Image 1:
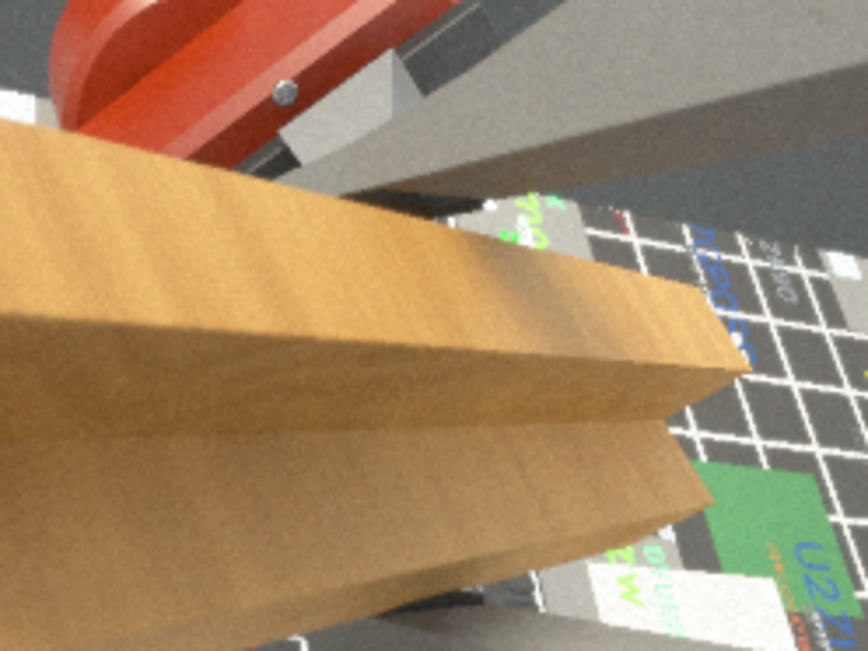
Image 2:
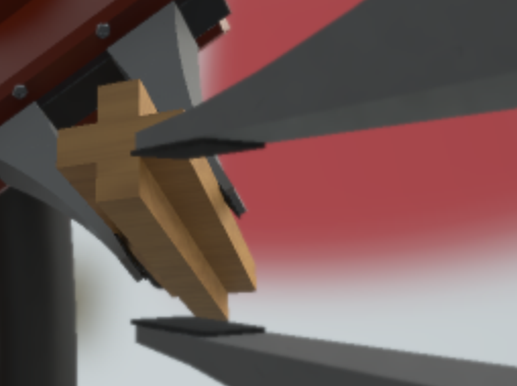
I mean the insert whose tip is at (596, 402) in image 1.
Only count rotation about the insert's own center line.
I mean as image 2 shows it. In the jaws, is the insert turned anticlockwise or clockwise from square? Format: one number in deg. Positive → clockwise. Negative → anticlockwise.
30.6
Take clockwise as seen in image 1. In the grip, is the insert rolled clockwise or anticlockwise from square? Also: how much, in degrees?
30.6 degrees anticlockwise
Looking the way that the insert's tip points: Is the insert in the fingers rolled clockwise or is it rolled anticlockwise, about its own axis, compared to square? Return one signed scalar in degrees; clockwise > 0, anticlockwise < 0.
-30.6
